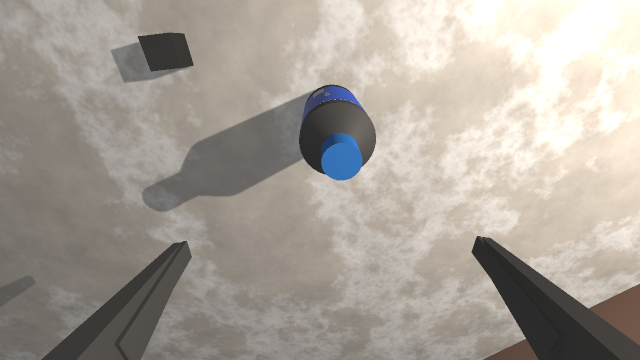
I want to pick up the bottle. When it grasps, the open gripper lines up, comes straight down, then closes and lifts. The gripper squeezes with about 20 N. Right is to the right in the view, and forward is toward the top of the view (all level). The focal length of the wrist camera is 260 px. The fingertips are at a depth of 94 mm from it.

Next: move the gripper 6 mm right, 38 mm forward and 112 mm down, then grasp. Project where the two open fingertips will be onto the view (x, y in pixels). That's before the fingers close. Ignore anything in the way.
(256, 89) and (408, 87)

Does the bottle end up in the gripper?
No.

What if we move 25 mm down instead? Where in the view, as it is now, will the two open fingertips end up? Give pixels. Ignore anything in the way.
(214, 208) and (443, 205)

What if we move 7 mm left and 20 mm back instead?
(184, 287) and (441, 283)
